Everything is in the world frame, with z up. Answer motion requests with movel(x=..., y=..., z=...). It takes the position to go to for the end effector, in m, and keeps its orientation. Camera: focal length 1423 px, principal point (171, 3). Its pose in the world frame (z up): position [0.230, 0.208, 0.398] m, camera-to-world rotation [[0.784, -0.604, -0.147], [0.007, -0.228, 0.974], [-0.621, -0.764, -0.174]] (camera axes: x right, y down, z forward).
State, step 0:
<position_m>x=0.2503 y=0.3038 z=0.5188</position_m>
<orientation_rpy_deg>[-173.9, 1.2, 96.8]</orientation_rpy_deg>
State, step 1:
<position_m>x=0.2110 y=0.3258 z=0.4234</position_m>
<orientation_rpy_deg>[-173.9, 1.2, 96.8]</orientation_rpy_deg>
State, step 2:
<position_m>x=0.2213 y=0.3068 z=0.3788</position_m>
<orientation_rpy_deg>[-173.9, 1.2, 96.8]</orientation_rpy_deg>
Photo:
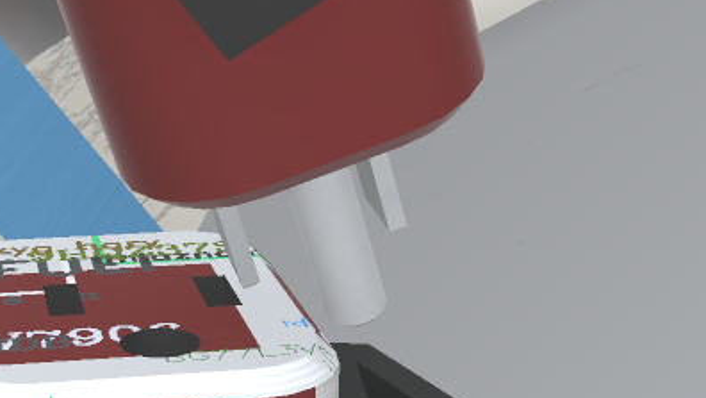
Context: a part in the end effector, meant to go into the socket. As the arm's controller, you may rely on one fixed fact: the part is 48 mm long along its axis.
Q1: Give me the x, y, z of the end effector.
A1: x=0.2213 y=0.3068 z=0.3788
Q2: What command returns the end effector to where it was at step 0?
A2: movel(x=0.2503, y=0.3038, z=0.5188)
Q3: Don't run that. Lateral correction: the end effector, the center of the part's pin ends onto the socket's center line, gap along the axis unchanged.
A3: movel(x=0.2098, y=0.3057, z=0.3879)
